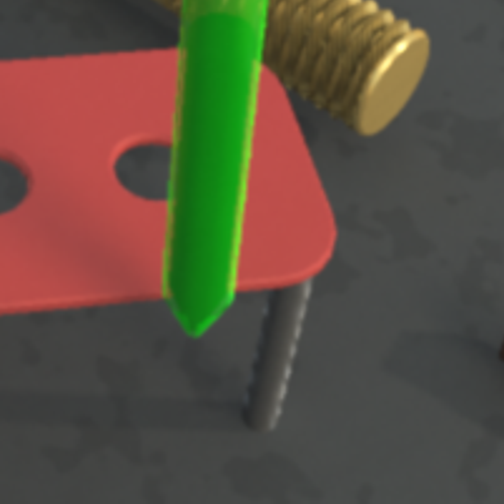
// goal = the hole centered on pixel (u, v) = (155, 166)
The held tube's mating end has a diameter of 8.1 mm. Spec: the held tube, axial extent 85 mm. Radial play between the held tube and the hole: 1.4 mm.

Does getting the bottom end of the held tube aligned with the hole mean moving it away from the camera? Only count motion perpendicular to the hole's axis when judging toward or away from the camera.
yes

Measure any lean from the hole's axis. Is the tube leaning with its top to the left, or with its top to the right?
Top to the left
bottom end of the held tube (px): x=193, y=329
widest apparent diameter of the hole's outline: 84 px
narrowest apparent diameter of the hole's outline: 61 px
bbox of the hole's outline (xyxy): [113, 135, 196, 198]
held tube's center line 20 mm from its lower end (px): x=204, y=215
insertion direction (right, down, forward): [-0.05, 0.79, 0.62]
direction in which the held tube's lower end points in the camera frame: [0.00, 0.79, 0.61]
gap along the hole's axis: 1.6 mm
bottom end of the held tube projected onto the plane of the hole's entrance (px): x=192, y=338
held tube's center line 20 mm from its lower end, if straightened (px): x=214, y=216
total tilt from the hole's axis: 3°
